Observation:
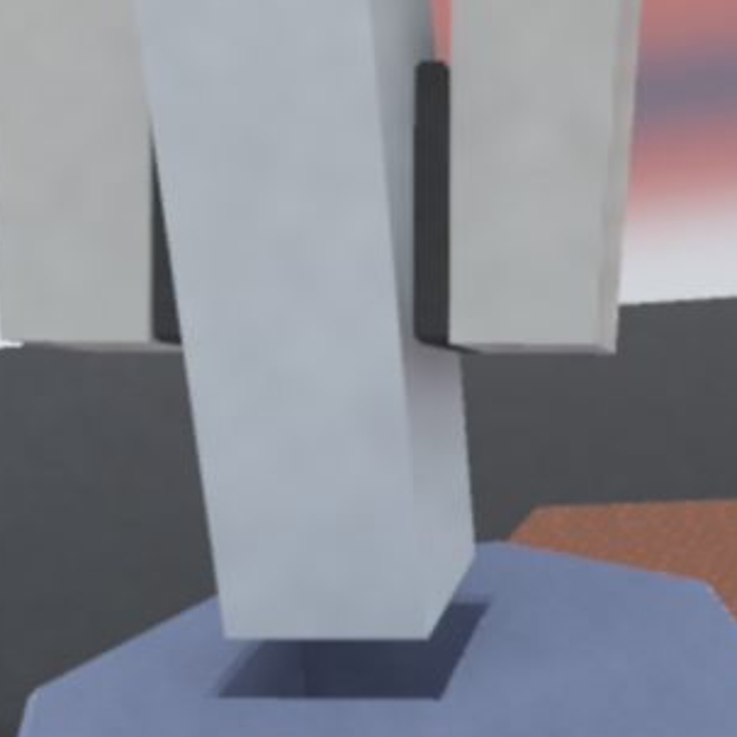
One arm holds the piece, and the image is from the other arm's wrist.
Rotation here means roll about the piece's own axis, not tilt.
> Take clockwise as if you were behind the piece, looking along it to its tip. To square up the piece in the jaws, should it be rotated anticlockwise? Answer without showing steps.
yes
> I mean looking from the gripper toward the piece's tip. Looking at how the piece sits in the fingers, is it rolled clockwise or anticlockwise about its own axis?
clockwise
